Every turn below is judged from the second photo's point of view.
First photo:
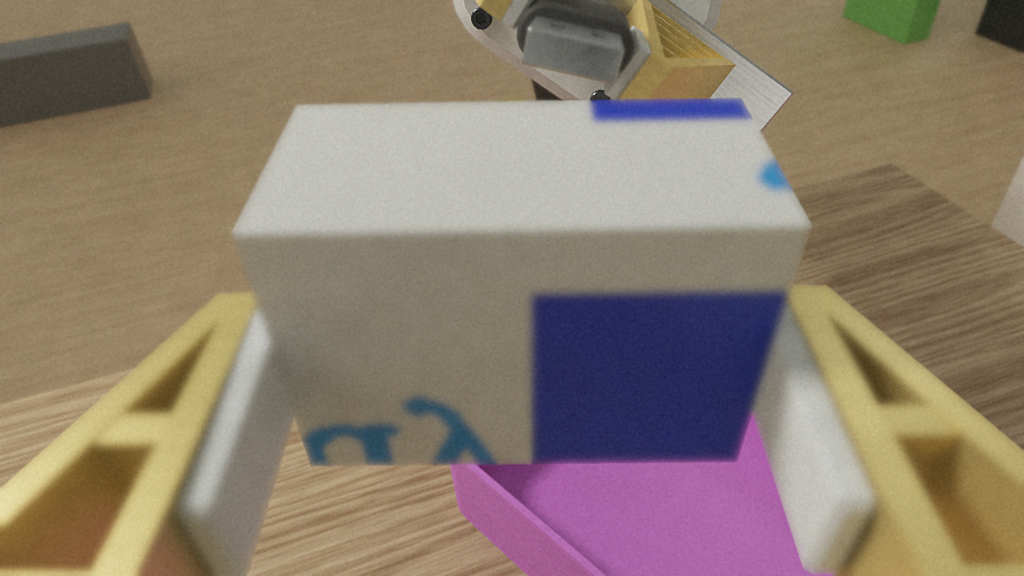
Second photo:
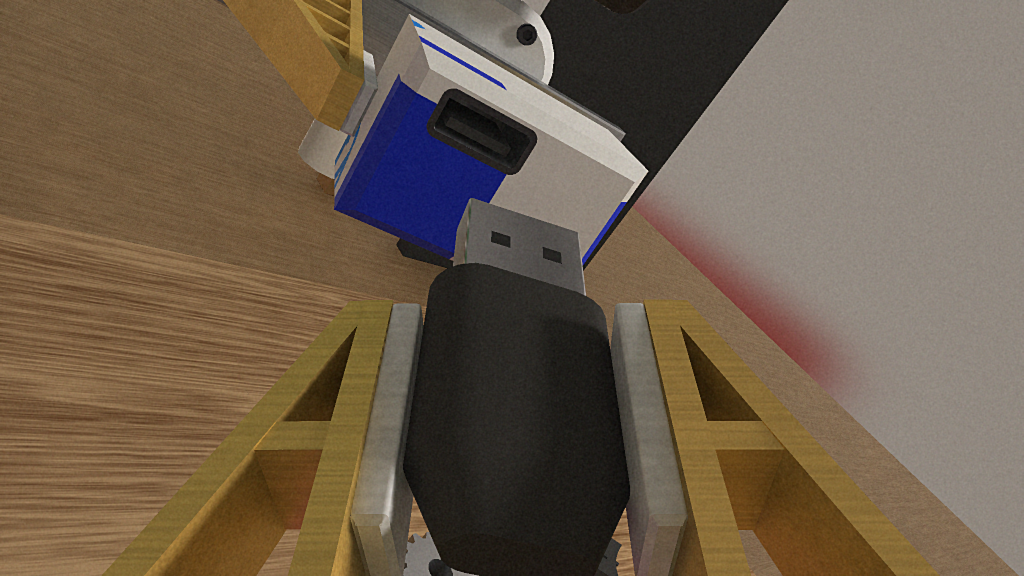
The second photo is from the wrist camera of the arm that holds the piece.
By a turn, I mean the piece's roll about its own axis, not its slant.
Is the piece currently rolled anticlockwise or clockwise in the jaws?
clockwise
